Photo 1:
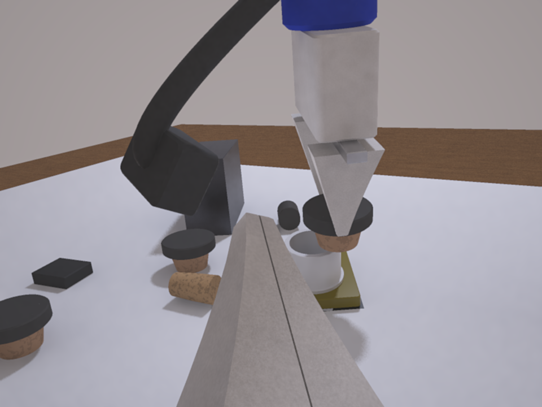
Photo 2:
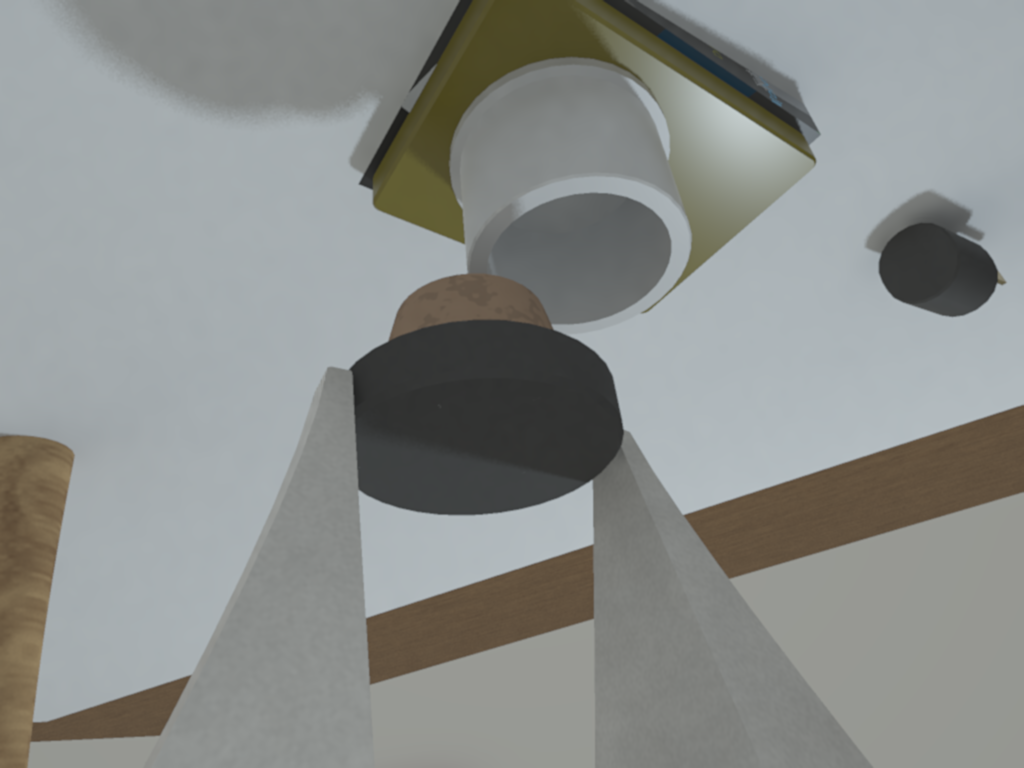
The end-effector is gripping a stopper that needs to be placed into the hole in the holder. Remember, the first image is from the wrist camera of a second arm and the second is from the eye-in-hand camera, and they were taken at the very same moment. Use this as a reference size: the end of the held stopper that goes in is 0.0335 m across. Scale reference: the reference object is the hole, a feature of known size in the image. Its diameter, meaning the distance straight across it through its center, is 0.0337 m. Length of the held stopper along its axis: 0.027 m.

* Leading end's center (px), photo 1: (337, 241)
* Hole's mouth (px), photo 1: (312, 241)
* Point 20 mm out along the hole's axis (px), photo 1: (311, 217)
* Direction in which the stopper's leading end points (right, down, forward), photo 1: [0.08, 0.90, 0.44]
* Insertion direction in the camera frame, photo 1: [0.08, 0.90, 0.44]
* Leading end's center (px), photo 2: (470, 326)
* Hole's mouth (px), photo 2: (579, 265)
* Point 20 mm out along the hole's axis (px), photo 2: (596, 353)
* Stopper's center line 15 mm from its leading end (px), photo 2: (475, 393)
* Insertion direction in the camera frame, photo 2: [-0.09, -0.82, 0.56]
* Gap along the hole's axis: 7 mm
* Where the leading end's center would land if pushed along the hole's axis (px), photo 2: (468, 297)
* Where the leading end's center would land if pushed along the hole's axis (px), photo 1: (338, 250)
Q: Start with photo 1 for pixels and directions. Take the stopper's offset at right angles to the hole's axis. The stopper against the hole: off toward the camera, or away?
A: toward the camera
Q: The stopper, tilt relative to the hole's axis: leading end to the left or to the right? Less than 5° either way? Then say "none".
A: none
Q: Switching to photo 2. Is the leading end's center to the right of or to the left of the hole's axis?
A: Left
